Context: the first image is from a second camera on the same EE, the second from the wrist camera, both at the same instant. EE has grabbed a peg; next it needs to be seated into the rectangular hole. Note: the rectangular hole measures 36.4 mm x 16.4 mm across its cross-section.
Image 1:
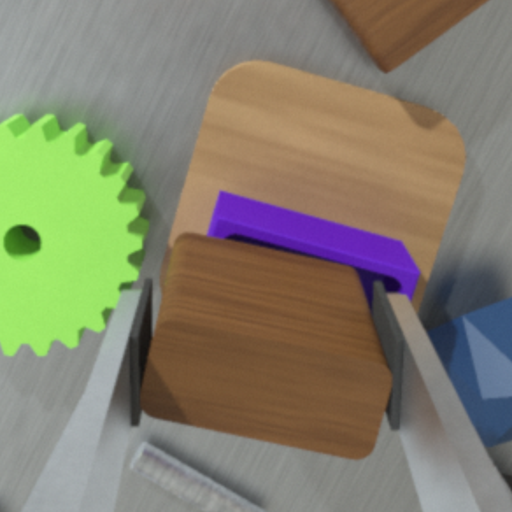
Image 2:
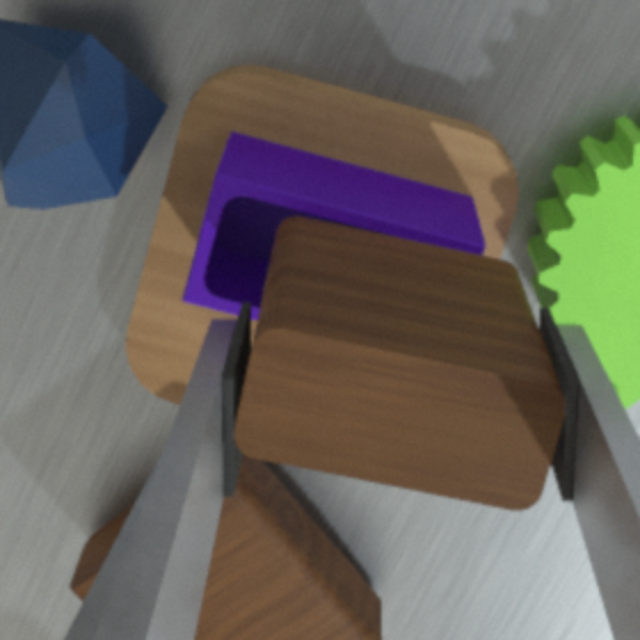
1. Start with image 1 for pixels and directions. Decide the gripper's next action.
Swing the peg's tail end 2° toward the viewer, pivoting on its leading end. Turn it 3° clockwise, as seen from its tail end. Shift the peg 8 mm to the right and 3 mm away from the viewer. Then push it straight in.
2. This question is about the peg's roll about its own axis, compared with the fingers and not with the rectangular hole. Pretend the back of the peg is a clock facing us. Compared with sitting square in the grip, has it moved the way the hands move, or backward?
It has moved the way the hands move, 12°.
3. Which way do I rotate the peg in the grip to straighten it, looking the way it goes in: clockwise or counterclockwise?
counterclockwise
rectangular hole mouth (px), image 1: (303, 294)
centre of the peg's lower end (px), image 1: (260, 288)
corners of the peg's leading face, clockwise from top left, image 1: (177, 228), (362, 269), (342, 345), (159, 306)
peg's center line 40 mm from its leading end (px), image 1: (265, 387)
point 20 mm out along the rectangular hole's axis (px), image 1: (311, 333)
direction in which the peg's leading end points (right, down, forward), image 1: [0.00, -0.19, 0.98]
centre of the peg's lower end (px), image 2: (390, 289)
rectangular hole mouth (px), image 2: (333, 274)
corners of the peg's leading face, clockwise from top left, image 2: (280, 212), (523, 264), (497, 364), (258, 314)
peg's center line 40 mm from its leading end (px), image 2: (399, 417)
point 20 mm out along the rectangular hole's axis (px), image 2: (329, 334)
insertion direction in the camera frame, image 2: [0.00, -0.25, 0.97]
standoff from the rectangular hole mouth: 1 mm
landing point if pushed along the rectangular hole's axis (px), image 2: (390, 285)
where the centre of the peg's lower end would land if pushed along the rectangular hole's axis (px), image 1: (260, 285)
